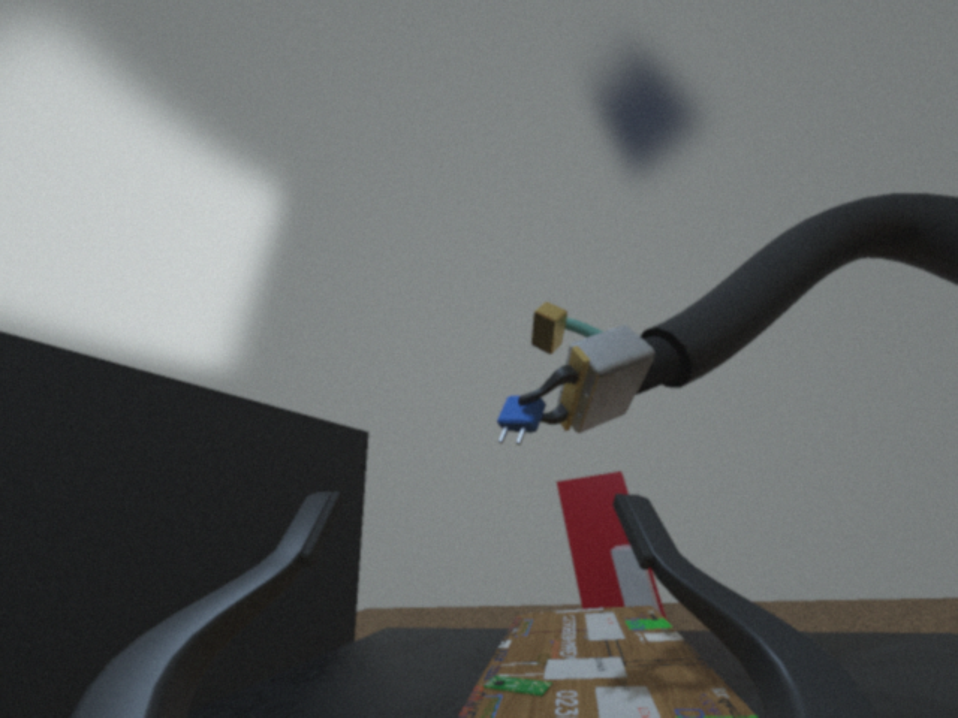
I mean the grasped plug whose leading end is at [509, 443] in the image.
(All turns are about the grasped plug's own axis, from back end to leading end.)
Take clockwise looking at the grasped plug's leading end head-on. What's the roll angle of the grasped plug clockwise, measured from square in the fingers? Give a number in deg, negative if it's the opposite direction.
-31.6

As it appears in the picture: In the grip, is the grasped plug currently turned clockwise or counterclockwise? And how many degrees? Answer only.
counterclockwise, 31.6°

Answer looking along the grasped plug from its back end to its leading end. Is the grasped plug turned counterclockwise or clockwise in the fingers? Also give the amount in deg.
clockwise, 31.6°
